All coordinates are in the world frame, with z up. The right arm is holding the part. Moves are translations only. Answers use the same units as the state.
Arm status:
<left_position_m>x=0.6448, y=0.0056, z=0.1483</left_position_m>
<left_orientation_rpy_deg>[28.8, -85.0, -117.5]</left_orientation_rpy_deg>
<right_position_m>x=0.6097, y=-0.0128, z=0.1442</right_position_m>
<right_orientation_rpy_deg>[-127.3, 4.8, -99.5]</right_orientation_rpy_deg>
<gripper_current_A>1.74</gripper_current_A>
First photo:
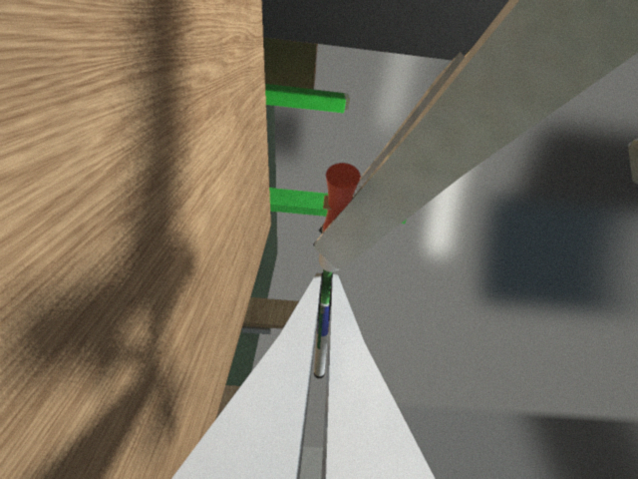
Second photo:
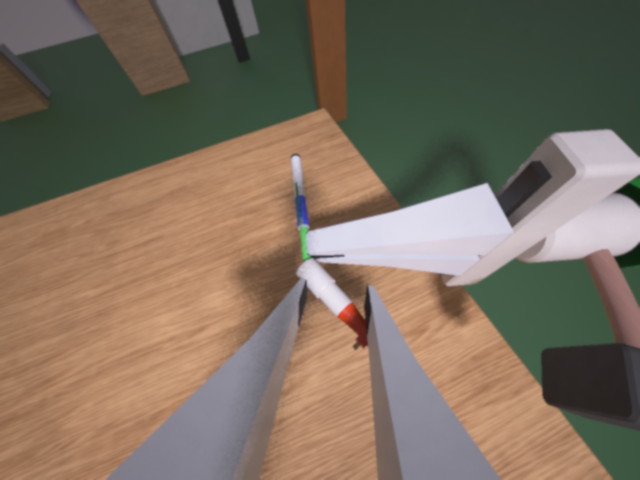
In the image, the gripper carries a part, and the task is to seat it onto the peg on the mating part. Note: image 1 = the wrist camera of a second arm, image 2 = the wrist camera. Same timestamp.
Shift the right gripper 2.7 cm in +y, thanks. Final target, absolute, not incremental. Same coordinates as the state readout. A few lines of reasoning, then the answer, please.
Now at x=0.6097, y=-0.0128, z=0.1442
Move by x=0.0000, y=0.0270, z=0.0000
x: 0.6097 + 0.0000 = 0.6097
y: -0.0128 + 0.0270 = 0.0142
z: 0.1442 + 0.0000 = 0.1442
=> x=0.6097, y=0.0142, z=0.1442
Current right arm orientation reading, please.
[-127.3, 4.8, -99.5]
